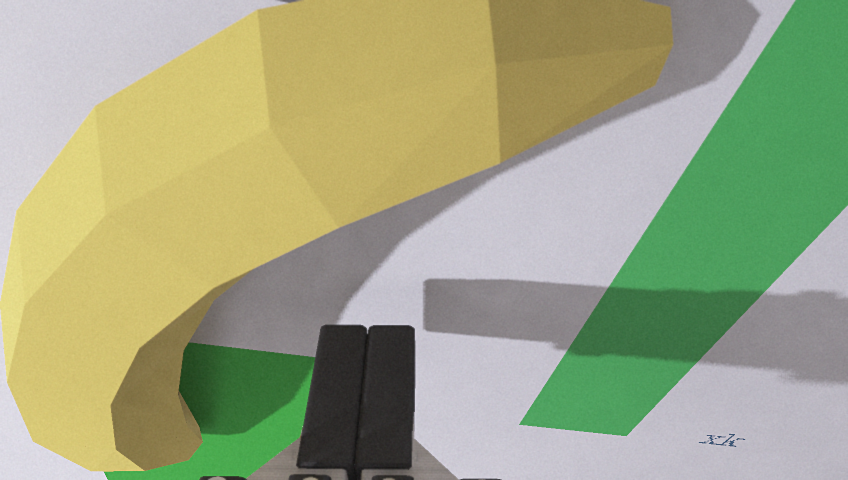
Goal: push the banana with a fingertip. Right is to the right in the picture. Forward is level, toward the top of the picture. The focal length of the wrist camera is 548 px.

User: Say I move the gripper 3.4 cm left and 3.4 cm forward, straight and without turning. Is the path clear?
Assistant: No.
